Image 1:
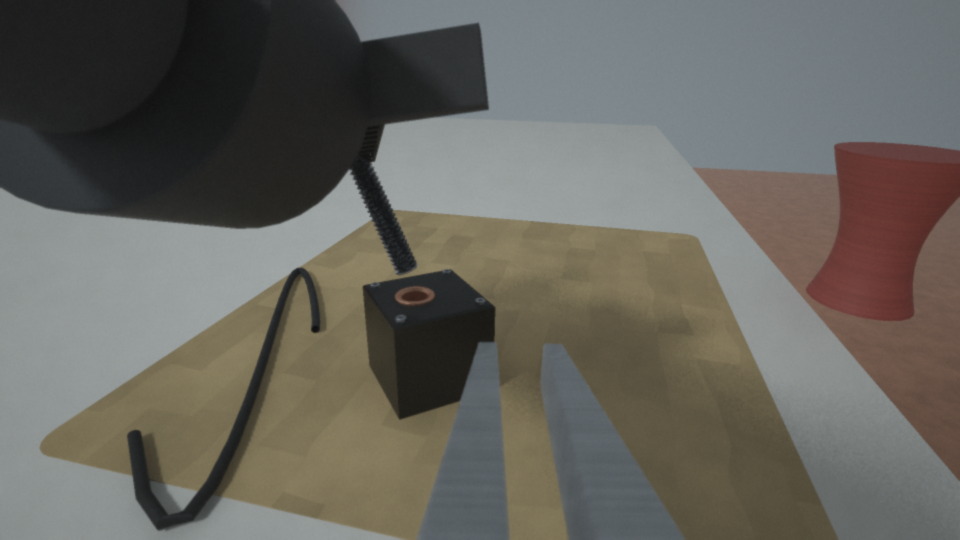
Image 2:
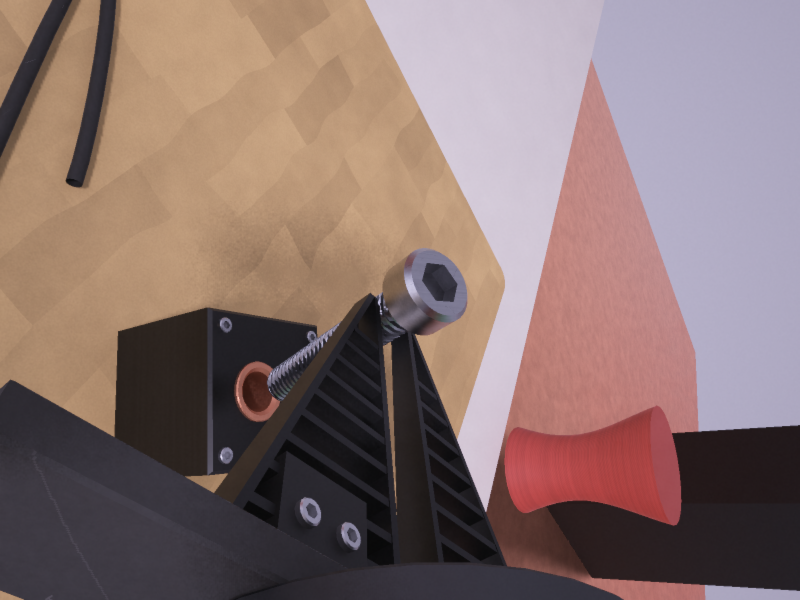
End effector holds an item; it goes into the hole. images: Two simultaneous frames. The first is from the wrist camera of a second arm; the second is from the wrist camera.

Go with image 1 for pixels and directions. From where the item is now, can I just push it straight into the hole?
Not yet. Tilt the item's back end 20° to the right and 4° nearer to the camera, pivoting on its tip. Shift the item 3.2 mm to the right and 0.6 mm further from the camera. Then slide it straight in.
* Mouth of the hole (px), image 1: [414, 294]
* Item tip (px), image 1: [407, 269]
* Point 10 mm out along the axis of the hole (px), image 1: [414, 276]
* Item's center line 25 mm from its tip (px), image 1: [386, 223]
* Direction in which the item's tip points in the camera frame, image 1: [0.35, 0.87, 0.35]
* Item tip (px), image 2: [283, 384]
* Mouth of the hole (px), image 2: [260, 391]
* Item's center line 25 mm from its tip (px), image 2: [322, 359]
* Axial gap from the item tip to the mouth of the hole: 13.9 mm
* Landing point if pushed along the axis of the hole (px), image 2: [253, 389]
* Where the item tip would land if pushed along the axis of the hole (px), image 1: [408, 295]
